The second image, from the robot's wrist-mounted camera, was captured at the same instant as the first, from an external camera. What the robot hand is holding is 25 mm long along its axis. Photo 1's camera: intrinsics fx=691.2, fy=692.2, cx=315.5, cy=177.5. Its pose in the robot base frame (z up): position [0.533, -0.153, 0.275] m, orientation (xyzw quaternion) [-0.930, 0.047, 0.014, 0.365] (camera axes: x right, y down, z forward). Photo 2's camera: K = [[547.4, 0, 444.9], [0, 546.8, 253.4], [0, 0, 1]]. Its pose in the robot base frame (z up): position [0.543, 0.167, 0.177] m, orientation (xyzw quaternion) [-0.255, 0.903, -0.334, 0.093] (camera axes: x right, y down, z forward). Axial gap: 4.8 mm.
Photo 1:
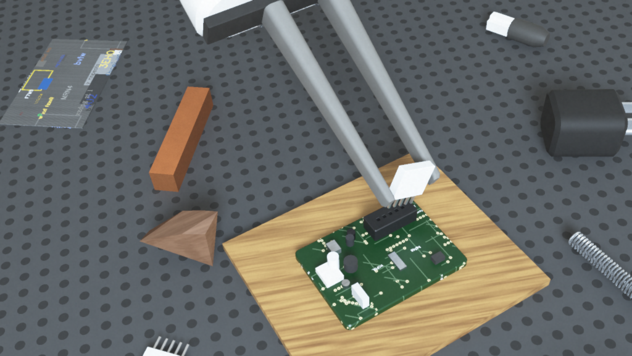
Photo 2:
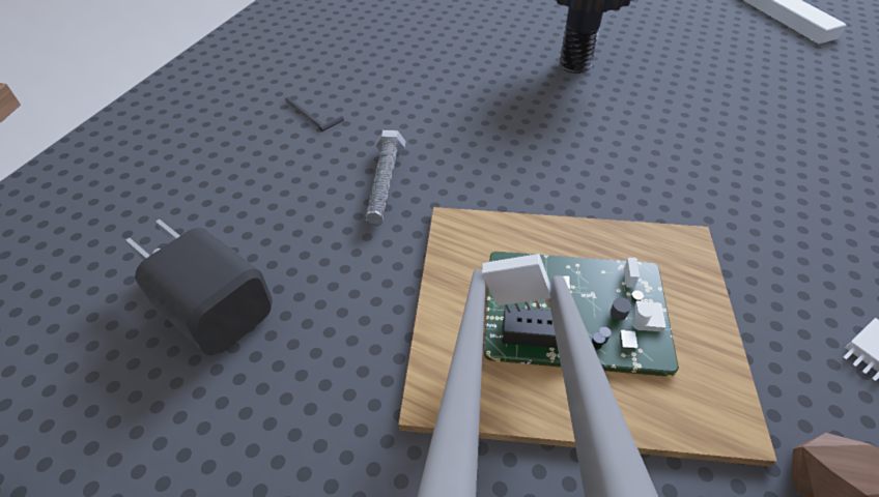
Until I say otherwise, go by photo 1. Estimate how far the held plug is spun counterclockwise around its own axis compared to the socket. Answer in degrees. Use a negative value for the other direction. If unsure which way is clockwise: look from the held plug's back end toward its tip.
0
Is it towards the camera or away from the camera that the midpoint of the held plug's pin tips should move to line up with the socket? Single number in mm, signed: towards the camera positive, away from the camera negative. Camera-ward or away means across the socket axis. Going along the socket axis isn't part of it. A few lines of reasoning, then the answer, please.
Photo 1: tip at (399, 205), socket at (390, 213)
Photo 2: tip at (529, 308), socket at (539, 321)
Let g be the gap along the axis, d the offset away from photo 1's camera, and s the offset to the right in photo 1
s ≈ 4.3 mm
In photo 1 it looks 3.9 mm out along the axis: 0.64 g + 0.77 d - 0.01 s = 3.9
In photo 2 it looks 3.3 mm out along the axis: 0.57 g - 0.75 d + 0.34 s = 3.3
Solving: g = 4.8 mm, d = 1.2 mm
=> 1.2
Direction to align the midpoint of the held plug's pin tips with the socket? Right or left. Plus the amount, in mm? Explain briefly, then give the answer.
Tip at (399, 205), socket at (390, 213)
Gap along the axis ≈ 4.8 mm
Pushed straight in, it lands at (399, 211)
Its miss has a component of 8.9 px right
Scale that way ≈ 2.08 px/mm
Offset = 8.9 / 2.08 = 4.3 mm
=> left, 4.3 mm
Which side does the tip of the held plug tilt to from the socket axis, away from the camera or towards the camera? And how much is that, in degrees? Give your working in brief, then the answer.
Tip at (399, 205)
20 mm back along its center line: (414, 173)
If it were straight, that would be at (400, 176)
The difference has a component of 6.1 px away from the camera
At about 1.6 px/mm, that's 6.1 / 1.6 = 3.8 mm
Its back end leans asin(3.8 / 20) = 11° that way, so its tip points towards the camera
=> towards, 11°
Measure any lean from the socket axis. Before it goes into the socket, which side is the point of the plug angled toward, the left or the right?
It's angled toward the left.
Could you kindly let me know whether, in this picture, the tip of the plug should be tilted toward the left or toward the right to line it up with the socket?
The tip should be tilted toward the right.
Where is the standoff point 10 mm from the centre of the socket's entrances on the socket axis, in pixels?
(390, 199)
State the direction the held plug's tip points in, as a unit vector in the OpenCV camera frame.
[-0.26, 0.76, 0.59]
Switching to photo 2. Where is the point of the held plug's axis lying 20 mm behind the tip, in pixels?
(513, 272)
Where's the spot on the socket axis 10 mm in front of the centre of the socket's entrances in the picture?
(543, 304)
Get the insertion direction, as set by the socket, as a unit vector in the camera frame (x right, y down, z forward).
[0.00, 0.65, 0.76]
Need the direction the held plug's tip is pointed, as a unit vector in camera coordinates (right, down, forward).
[0.35, 0.65, 0.67]
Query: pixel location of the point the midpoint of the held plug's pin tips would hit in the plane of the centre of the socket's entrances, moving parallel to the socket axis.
(527, 316)
